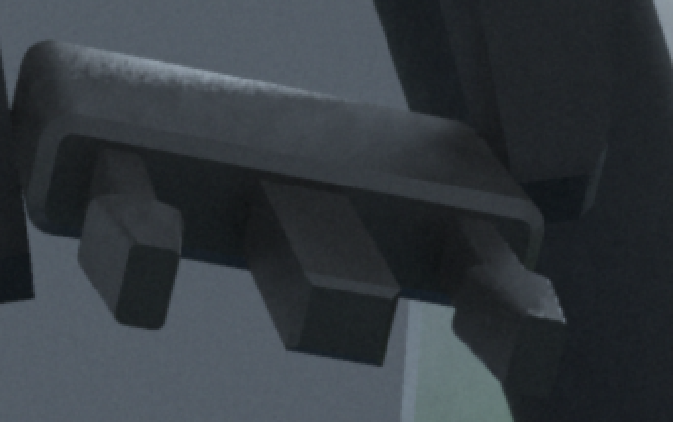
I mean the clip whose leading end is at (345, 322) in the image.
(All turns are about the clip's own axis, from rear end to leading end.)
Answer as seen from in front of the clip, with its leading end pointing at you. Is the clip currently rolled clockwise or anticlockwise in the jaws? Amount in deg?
19 deg clockwise
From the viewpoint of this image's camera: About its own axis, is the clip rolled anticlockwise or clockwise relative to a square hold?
clockwise
